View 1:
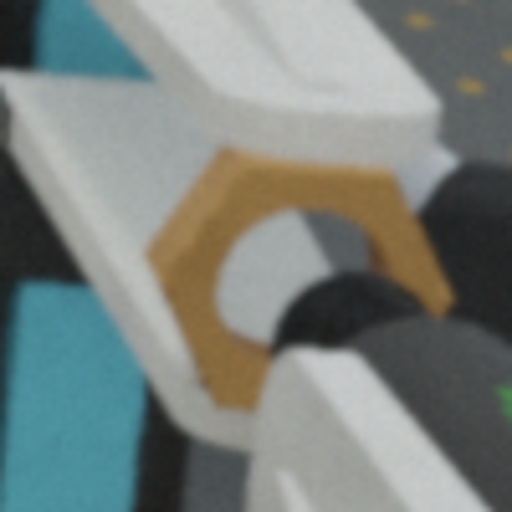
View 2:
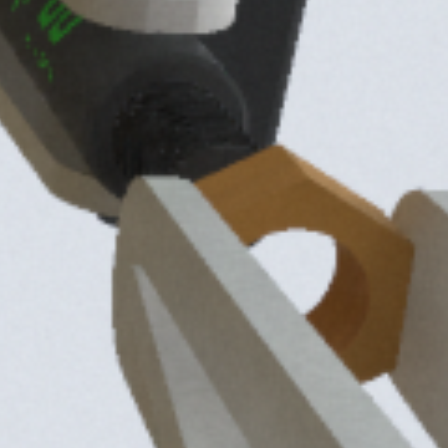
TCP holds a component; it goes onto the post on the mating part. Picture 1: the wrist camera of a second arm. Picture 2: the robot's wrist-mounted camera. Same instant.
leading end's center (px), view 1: [305, 293]
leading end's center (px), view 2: [261, 262]
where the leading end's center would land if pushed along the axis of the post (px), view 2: [220, 208]
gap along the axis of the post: 10.9 mm
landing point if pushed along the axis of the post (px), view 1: [343, 345]
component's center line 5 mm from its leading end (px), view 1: [292, 274]
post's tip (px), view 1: [349, 345]
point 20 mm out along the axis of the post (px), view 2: [300, 307]
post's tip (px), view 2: [221, 203]
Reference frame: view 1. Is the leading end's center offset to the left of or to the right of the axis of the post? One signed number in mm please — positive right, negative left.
-0.4
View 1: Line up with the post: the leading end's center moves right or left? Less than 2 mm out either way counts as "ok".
ok
